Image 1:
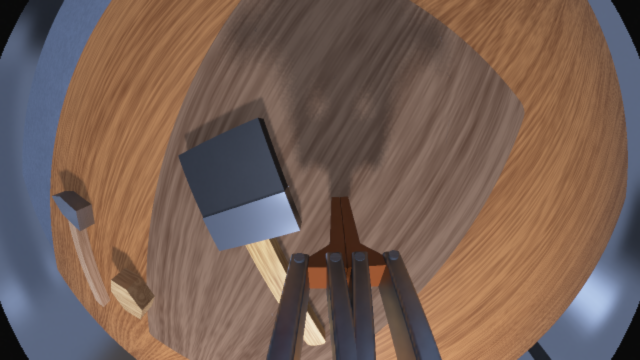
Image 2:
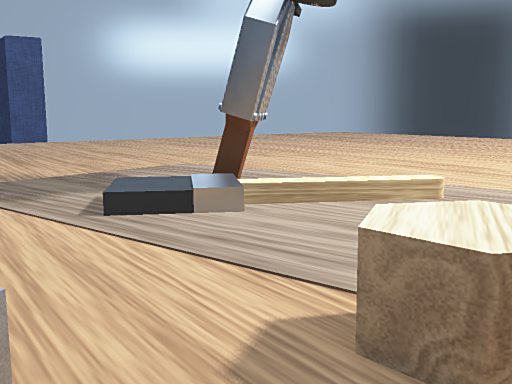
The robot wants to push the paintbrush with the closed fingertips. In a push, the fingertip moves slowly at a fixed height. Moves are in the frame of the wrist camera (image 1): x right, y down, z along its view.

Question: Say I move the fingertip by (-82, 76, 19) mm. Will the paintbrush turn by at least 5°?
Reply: Yes.

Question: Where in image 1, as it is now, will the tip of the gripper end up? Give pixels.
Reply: (236, 292)

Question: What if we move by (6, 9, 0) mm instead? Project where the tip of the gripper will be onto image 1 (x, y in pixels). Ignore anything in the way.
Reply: (347, 222)

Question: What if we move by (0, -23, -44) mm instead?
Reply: (348, 166)

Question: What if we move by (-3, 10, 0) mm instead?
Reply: (333, 224)

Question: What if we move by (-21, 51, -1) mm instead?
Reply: (306, 282)
